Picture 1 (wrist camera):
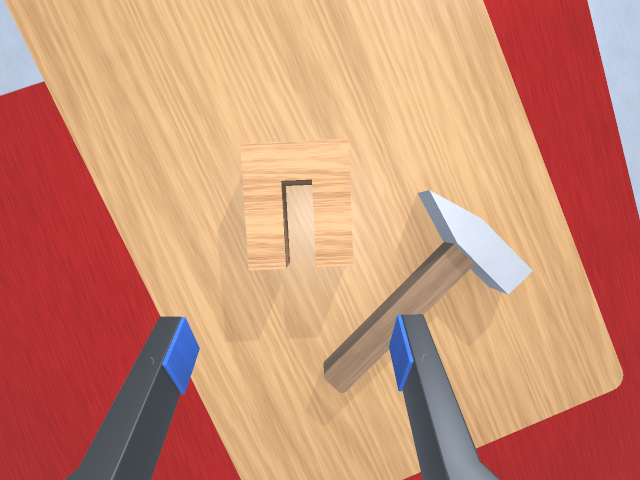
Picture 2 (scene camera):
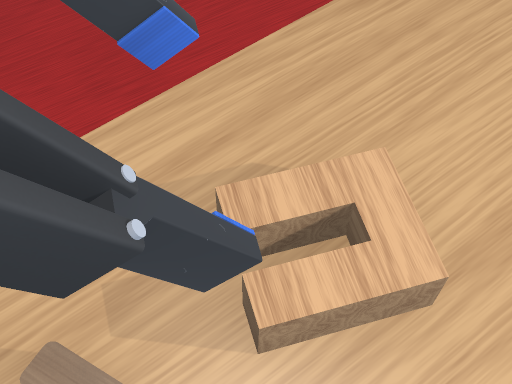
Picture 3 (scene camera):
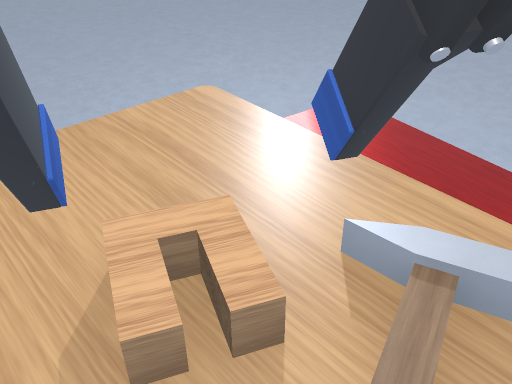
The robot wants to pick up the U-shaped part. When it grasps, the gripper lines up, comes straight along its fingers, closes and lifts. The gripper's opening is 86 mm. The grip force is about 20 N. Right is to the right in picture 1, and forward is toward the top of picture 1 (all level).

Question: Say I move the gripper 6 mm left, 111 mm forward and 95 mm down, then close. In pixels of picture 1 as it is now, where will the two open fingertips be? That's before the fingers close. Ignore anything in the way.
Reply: [234, 133] and [353, 133]

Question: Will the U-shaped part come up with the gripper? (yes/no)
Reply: yes
